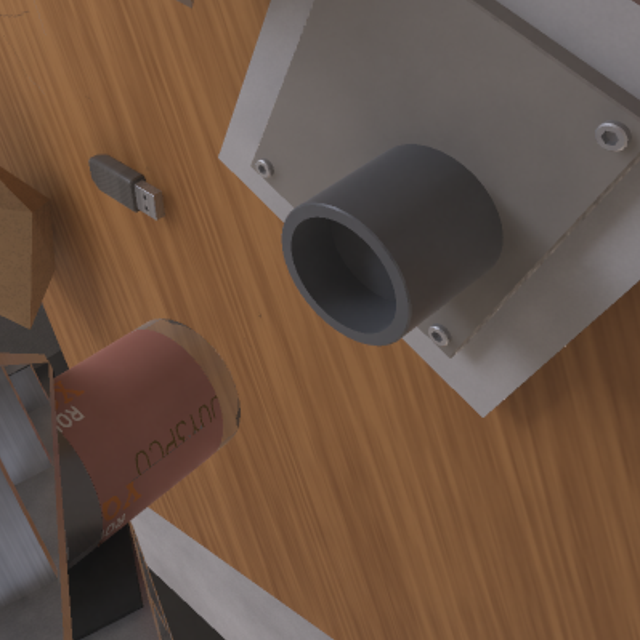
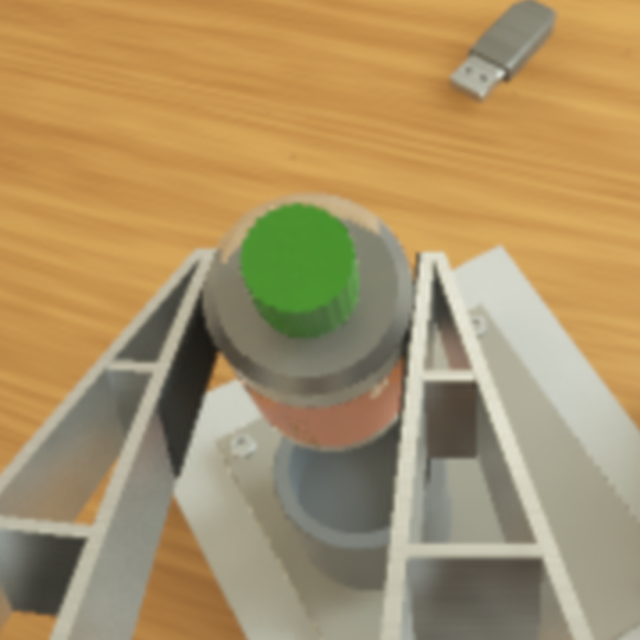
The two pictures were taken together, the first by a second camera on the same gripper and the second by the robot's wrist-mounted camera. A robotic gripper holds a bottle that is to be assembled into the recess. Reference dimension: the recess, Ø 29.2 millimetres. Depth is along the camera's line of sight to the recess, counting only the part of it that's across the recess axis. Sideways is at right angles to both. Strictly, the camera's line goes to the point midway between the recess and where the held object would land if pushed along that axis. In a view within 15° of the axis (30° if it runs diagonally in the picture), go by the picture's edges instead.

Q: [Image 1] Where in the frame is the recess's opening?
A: (340, 275)
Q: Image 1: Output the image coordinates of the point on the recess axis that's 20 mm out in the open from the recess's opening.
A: (277, 319)
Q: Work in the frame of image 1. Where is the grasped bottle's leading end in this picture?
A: (190, 378)
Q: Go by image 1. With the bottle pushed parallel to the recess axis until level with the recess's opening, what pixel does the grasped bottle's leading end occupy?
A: (341, 274)
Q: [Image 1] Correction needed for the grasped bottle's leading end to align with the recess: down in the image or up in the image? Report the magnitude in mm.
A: Down, 0.2 mm
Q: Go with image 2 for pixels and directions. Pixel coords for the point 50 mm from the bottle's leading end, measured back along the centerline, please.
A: (304, 283)
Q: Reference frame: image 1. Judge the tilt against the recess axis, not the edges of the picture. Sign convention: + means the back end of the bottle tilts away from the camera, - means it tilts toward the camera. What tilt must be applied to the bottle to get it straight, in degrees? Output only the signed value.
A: +14
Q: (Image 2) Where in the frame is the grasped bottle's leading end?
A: (332, 372)
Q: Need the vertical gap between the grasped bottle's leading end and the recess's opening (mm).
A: 44.7 mm
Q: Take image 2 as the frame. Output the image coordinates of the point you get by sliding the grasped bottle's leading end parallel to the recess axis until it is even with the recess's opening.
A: (360, 468)
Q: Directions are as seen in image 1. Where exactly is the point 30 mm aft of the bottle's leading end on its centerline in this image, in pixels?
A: (82, 453)
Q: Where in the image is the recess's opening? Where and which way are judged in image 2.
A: (358, 467)
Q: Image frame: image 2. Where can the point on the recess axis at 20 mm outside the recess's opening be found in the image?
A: (347, 428)
